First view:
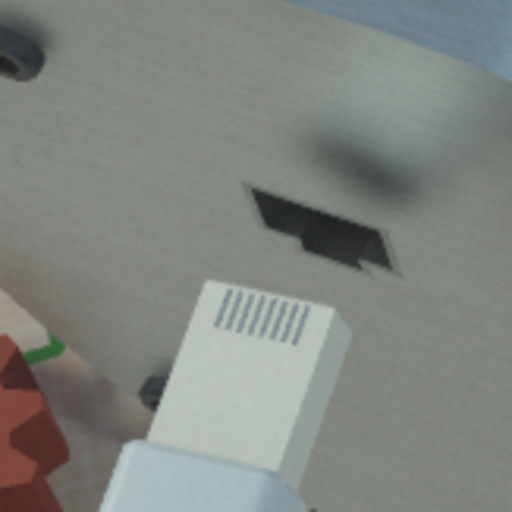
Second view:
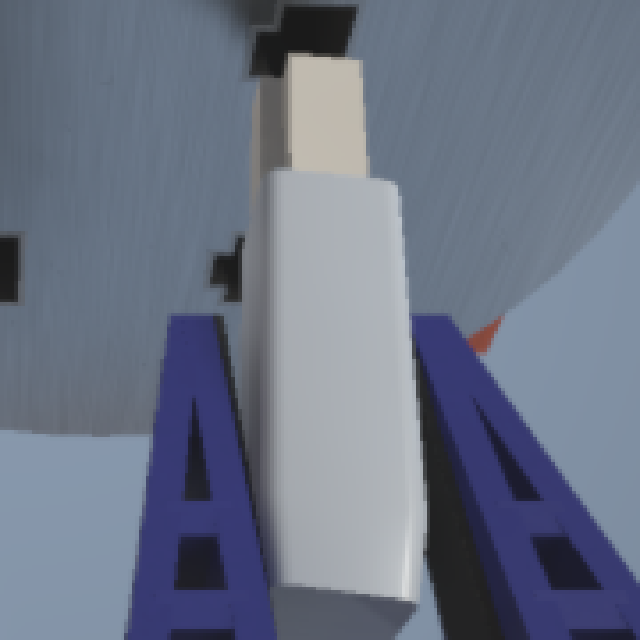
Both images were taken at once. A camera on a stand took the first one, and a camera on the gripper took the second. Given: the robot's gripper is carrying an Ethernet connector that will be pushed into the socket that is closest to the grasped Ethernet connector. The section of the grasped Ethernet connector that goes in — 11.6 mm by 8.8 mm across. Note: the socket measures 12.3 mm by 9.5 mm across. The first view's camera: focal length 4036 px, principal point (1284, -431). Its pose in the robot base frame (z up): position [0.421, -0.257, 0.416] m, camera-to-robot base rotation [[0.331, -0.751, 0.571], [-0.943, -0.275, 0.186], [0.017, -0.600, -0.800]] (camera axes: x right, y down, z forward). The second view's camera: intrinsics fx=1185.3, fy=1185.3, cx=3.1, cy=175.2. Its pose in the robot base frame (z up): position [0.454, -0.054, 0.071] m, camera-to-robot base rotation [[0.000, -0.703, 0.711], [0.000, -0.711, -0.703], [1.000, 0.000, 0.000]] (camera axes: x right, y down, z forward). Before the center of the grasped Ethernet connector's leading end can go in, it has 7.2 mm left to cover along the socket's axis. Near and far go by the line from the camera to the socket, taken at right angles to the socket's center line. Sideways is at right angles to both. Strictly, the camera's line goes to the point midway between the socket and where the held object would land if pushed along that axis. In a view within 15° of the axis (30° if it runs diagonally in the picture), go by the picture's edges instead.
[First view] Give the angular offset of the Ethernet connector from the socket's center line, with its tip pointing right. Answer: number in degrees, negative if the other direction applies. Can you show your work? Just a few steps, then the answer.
Tip at (280, 304)
10 mm back along its center line: (240, 416)
If it were straight, that would be at (224, 406)
The difference has a component of 18.6 px right
At about 12.0 px/mm, that's 18.6 / 12.0 = 1.6 mm
Its tail end leans asin(1.6 / 10) = 9° that way, so its tip points left
Answer: -9
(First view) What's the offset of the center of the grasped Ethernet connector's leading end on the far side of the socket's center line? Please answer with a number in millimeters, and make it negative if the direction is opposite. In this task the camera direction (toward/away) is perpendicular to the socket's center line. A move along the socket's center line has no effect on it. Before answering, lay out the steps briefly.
The first view: tip at (280, 304), socket at (322, 228)
The second view: tip at (312, 97), socket at (310, 54)
Let g be the gap along the axis, d the offset away from the first view's camera, and s the offset to the right in the first view
s ≈ 0.0 mm
In the first view it looks 7.2 mm out along the axis: 0.93 g + 0.35 d = 7.2
In the second view it looks 4.1 mm out along the axis: 0.66 g - 0.53 d + 0.54 s = 4.1
Solving: g = 7.3 mm, d = 1.3 mm
Answer: 1.3
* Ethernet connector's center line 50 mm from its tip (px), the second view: (328, 606)
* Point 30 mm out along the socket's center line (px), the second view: (375, 278)
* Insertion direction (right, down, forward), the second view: [0.00, -0.70, 0.71]
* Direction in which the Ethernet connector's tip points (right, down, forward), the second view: [0.14, -0.77, 0.62]
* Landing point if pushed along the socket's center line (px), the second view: (299, 51)
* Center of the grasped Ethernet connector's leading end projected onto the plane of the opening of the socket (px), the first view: (320, 233)
